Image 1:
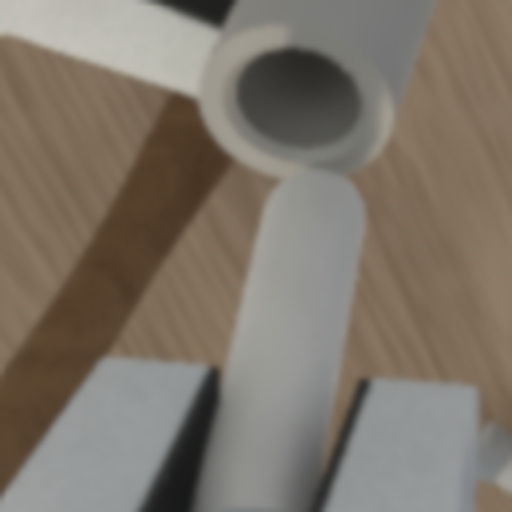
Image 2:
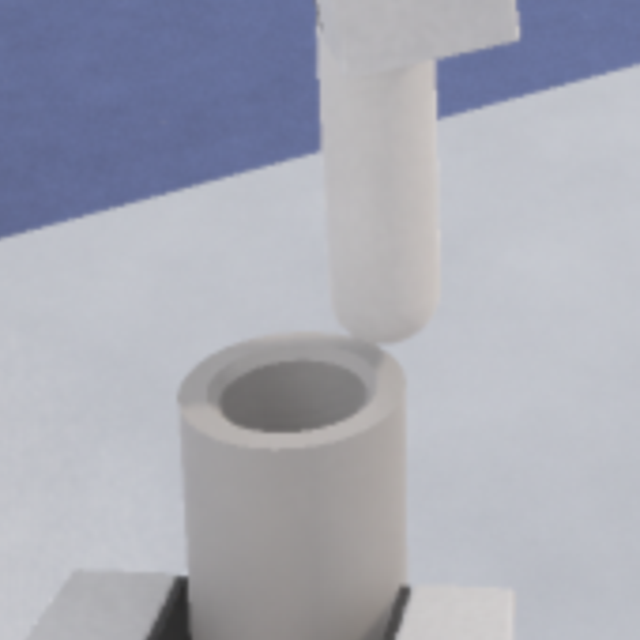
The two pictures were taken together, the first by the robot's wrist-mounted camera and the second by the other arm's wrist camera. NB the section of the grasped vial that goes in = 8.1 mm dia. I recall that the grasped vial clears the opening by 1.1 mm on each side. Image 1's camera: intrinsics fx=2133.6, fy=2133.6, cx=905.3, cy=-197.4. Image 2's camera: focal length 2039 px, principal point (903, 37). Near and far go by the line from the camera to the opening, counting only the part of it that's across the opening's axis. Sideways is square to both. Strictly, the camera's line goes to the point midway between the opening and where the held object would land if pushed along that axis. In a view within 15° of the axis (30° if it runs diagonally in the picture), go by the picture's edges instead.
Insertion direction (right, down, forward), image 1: [0.00, -0.48, 0.88]
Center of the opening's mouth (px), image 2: (293, 387)
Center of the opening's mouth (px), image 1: (296, 105)
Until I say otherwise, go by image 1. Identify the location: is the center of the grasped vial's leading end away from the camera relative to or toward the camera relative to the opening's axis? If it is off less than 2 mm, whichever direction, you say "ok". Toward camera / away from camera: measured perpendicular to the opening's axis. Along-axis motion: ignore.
Away
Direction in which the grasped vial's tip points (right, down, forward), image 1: [-0.10, -0.49, 0.87]
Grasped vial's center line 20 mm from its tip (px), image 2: (377, 82)
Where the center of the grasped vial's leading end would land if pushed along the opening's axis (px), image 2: (387, 357)
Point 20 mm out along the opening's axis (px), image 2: (285, 136)
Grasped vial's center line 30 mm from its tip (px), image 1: (264, 463)
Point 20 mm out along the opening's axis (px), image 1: (226, 269)
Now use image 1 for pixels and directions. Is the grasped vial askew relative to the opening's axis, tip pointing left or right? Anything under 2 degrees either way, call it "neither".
Left
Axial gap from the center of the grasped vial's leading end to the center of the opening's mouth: 2 mm
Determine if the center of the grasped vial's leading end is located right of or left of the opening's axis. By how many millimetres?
Right, 4 mm
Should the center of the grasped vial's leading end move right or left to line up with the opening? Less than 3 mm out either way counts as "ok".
Left
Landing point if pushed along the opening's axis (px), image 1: (325, 176)
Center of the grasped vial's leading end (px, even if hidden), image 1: (320, 188)
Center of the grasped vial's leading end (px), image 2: (386, 339)
